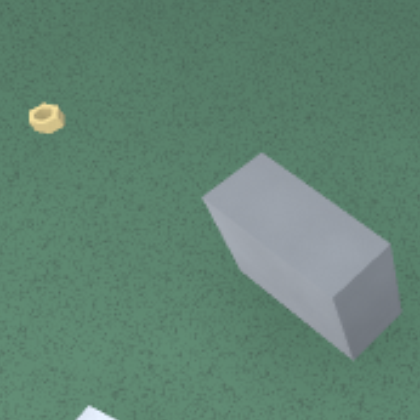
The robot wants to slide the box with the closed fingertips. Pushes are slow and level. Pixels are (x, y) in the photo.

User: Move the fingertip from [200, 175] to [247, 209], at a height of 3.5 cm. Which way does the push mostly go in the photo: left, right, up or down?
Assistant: right

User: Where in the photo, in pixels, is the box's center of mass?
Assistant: [308, 258]

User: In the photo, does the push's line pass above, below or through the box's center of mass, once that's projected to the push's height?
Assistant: Through it

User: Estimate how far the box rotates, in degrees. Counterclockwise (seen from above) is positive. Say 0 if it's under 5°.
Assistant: 0
